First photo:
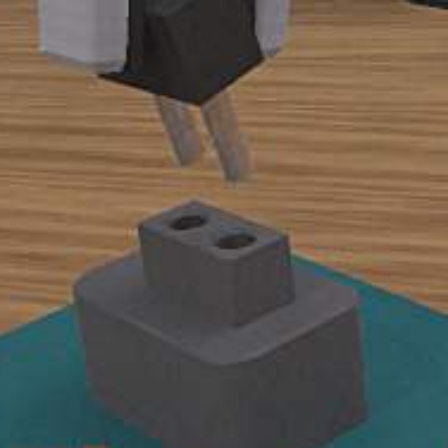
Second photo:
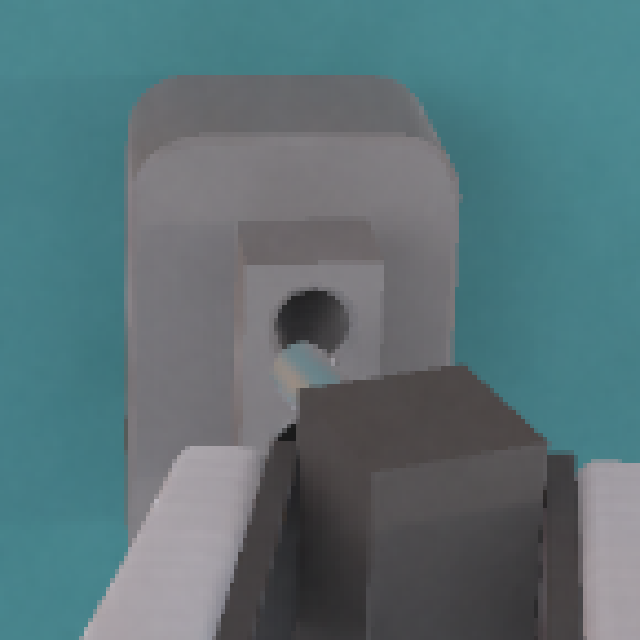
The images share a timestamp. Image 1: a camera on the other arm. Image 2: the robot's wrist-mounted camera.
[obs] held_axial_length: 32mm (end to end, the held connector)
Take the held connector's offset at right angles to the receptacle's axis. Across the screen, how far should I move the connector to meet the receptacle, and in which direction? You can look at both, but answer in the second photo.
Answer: 1.9 mm to the right

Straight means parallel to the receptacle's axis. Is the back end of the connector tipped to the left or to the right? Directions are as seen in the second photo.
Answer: right

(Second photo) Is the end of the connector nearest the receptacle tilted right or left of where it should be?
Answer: left

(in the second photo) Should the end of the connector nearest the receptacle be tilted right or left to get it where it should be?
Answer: right

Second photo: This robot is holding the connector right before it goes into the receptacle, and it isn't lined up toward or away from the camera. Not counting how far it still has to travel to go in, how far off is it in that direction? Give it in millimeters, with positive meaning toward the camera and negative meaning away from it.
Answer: +1.1 mm

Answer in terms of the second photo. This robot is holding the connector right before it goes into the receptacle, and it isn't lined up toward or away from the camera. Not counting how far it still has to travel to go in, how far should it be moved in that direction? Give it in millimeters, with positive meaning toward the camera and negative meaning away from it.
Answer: -1.1 mm

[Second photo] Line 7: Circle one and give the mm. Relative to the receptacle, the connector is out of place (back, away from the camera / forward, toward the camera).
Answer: Forward, toward the camera, 1.1 mm

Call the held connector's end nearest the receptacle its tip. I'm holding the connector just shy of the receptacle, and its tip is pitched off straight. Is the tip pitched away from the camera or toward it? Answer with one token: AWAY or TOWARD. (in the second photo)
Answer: TOWARD

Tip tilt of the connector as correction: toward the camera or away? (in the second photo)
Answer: As correction, the tip should be tilted 3.5° away from the camera.

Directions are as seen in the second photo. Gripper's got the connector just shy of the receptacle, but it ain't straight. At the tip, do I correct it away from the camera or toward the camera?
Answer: Away
